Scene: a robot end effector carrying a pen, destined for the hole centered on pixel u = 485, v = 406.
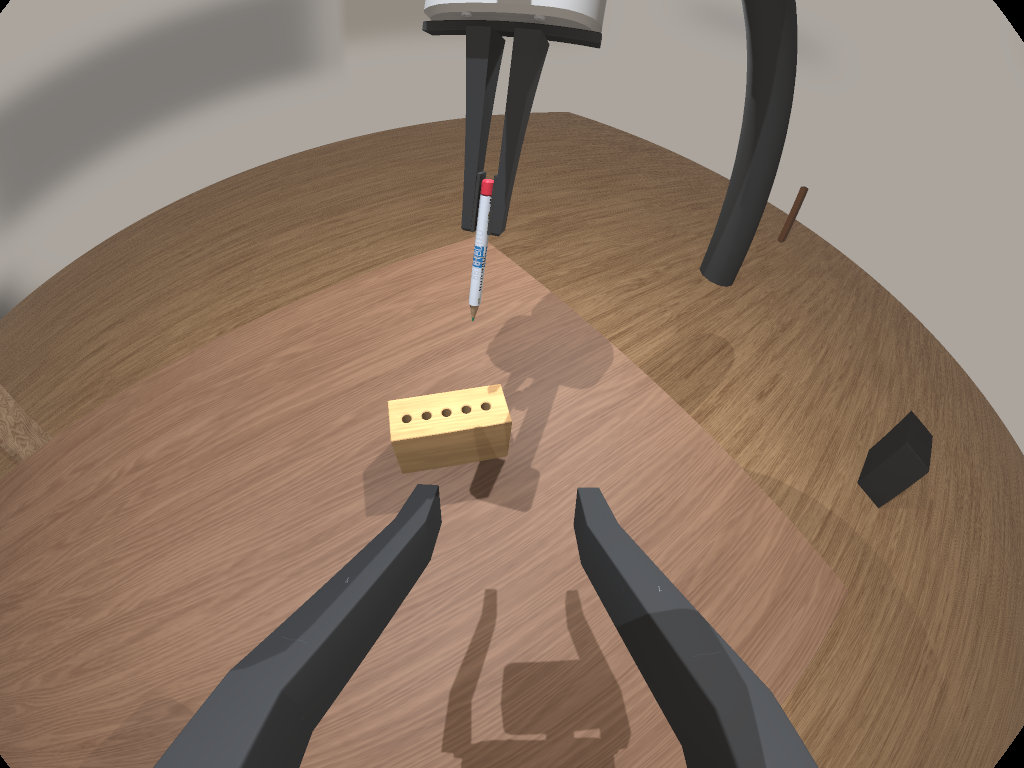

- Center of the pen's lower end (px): (472, 321)
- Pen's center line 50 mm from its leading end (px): (481, 244)
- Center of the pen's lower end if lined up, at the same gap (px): (489, 323)
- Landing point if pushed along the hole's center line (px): (473, 403)
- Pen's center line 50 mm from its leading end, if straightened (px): (473, 252)
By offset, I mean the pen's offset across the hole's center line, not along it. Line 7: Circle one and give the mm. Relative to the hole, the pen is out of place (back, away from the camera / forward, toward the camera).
Back, away from the camera, 2.0 mm
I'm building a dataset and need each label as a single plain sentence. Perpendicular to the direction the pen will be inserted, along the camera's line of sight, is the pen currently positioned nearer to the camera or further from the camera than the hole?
It is positioned further from the camera.
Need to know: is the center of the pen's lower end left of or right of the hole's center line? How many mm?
Left, 10.1 mm
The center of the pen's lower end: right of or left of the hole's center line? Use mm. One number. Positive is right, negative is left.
-10.1
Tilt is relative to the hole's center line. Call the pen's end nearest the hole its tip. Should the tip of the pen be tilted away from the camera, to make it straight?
Yes
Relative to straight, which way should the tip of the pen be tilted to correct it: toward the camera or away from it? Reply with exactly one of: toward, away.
away
